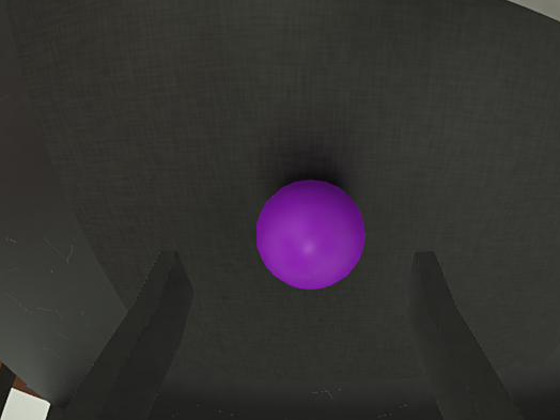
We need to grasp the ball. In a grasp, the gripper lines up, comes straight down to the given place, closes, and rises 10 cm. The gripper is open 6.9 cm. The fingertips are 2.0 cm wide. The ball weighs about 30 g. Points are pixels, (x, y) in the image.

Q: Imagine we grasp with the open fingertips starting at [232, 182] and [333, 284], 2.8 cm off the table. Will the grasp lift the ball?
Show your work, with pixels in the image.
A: Way in: clear.
The fingers overlap it by 1.8 cm from their tips.
Width at the pads: 4.3 cm
Once gripped, the pads press on it about 10° from head-on.
Weight: about 30 g
Center of mass: [310, 234], 0.6 cm horizontally from the middle of where it's gripped
The pads can hold that.
Answer: Yes.
